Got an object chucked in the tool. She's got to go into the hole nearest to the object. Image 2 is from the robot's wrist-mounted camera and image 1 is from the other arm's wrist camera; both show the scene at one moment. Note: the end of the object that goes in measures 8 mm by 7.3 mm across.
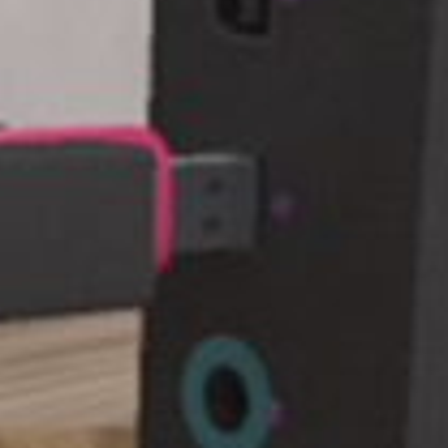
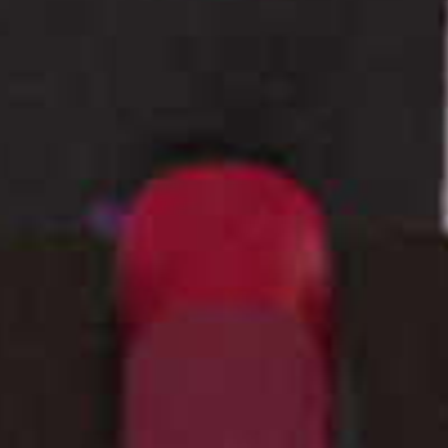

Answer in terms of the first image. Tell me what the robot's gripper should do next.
It's lined up and straight, so guide it straight in.

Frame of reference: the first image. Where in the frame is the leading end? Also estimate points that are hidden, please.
(233, 198)

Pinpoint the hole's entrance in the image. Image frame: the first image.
(234, 198)

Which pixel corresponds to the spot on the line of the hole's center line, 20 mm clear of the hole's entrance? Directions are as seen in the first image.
(66, 208)

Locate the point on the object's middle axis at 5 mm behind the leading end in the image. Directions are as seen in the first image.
(192, 200)

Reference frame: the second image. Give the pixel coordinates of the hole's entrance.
(220, 215)

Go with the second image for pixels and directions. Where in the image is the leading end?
(220, 216)

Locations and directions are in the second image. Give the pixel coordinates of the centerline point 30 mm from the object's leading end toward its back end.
(225, 429)

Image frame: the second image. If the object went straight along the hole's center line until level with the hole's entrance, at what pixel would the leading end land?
(220, 215)

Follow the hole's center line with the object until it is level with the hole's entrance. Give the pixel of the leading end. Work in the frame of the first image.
(234, 198)
